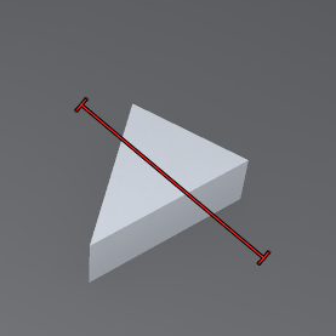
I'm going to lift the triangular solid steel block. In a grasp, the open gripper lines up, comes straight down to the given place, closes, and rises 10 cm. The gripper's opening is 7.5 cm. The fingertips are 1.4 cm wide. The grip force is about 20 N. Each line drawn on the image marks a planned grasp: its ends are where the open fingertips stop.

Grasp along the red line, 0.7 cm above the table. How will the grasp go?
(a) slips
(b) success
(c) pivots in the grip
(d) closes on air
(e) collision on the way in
b
